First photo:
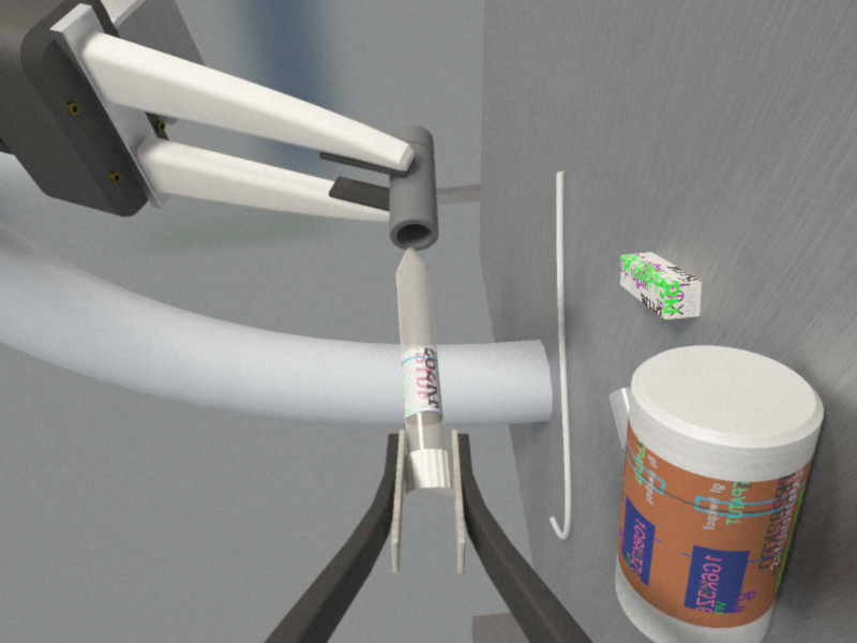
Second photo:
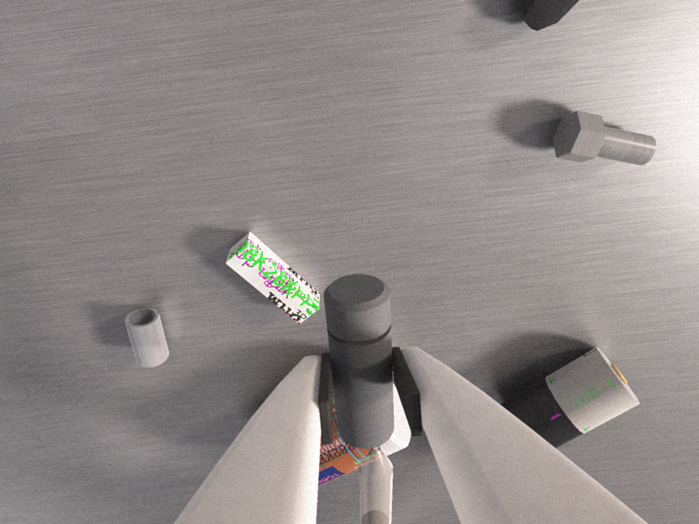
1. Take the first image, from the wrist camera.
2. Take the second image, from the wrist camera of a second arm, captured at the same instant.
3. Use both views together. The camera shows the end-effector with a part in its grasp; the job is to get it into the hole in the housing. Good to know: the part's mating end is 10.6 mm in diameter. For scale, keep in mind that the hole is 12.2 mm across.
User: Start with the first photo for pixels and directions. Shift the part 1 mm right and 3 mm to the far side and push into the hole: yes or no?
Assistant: No. Tilt the part's tail end 3 deg left and 2 deg to the near side, pivoting on its leading end. Then make that move, and push it straight in.
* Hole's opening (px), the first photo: (414,235)
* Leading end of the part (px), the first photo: (410,249)
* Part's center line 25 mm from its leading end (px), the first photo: (415,313)
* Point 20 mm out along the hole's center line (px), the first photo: (415,282)
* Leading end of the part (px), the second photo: (376,448)
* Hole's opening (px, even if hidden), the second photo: (366,426)
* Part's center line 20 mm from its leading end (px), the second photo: (375,488)
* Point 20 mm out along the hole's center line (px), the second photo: (369,471)
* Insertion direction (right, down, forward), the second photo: [-0.07, -0.88, -0.47]
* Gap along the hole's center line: 8 mm
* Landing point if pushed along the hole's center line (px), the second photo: (374,428)
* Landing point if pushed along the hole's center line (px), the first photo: (410,231)
